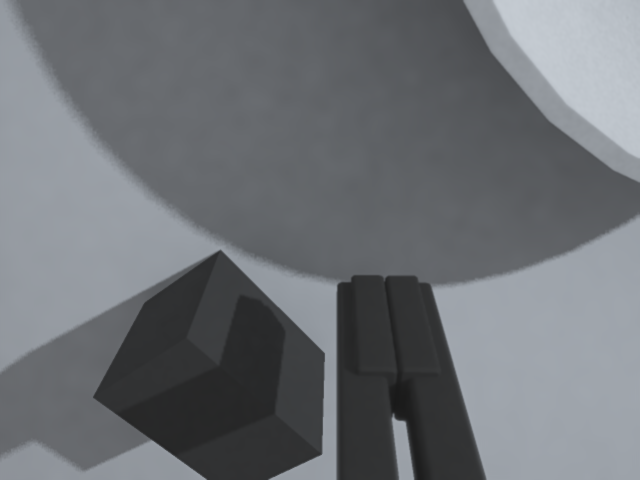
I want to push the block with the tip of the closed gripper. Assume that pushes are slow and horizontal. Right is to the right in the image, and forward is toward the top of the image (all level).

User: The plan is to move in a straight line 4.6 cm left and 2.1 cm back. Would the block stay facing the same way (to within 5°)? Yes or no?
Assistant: No
